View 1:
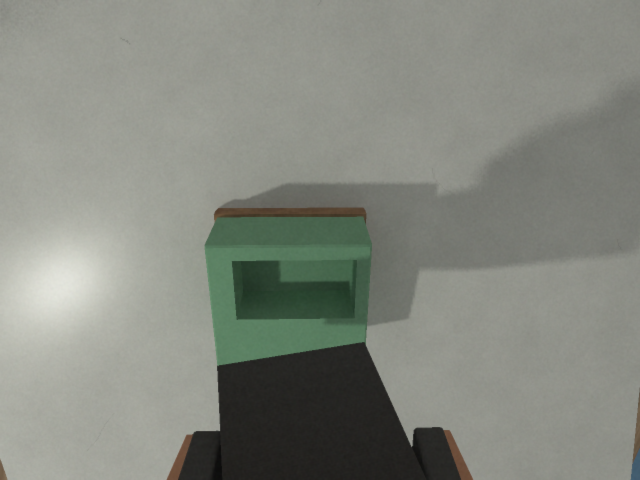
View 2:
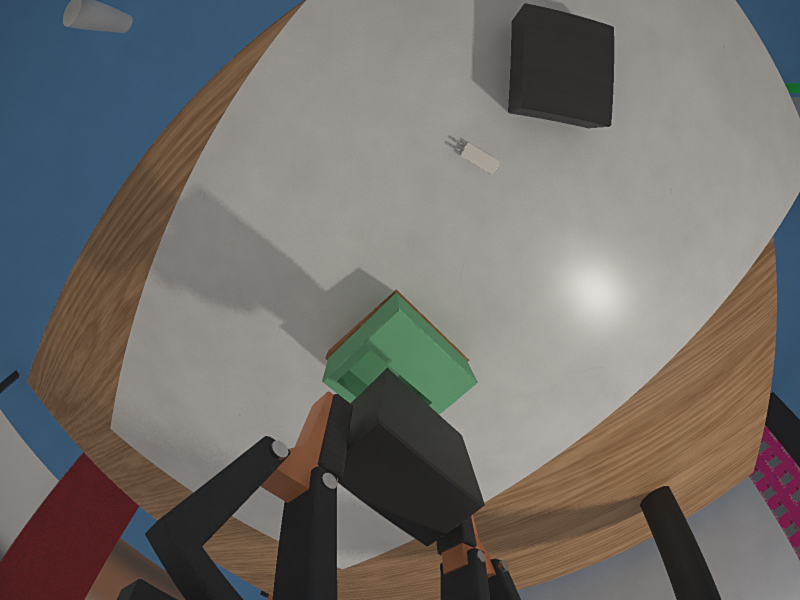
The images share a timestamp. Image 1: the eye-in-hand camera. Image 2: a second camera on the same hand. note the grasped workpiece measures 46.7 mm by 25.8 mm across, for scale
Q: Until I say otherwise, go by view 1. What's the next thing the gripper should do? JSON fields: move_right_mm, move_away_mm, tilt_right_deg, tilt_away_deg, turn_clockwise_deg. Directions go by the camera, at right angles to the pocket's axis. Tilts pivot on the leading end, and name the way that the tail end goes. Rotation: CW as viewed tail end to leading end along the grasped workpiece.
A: {"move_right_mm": -0.3, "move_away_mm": -11.5, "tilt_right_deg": -11, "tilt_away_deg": -5, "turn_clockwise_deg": 1}
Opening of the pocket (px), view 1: (295, 290)
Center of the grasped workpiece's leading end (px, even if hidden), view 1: (293, 380)
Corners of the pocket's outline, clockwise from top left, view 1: (231, 260), (357, 259), (354, 318), (236, 319)
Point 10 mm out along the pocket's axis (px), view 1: (294, 304)
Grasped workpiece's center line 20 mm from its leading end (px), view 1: (305, 432)
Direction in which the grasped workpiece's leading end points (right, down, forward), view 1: [-0.23, -0.50, 0.84]
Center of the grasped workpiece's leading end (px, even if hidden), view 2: (405, 421)
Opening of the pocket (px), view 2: (385, 392)
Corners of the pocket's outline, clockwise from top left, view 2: (336, 381), (370, 349), (432, 402), (398, 430)
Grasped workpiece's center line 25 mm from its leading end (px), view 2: (405, 448)
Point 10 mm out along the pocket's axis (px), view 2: (385, 402)
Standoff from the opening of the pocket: 37.7 mm
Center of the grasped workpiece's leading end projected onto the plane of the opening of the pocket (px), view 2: (400, 379)
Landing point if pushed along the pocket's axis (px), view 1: (295, 315)
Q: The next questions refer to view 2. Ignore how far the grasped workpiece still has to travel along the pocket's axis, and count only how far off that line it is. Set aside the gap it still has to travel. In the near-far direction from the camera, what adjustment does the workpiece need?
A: Move it farther from the camera.
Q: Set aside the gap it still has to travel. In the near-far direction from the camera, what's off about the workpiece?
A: It's too near the camera.
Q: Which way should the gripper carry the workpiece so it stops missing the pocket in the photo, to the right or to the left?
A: It should carry it to the left.
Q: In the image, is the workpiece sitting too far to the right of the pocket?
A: Yes
